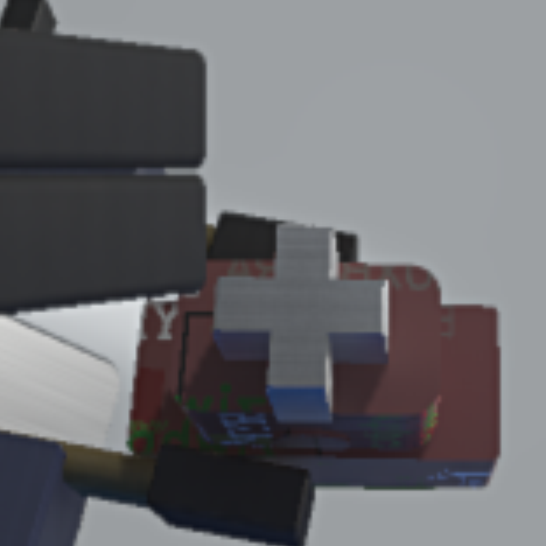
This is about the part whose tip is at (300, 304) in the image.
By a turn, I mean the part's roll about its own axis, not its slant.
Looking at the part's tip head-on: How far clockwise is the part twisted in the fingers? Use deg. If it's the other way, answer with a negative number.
-8.9
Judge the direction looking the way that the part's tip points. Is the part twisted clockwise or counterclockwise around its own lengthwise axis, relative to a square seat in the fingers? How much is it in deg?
8.9° clockwise
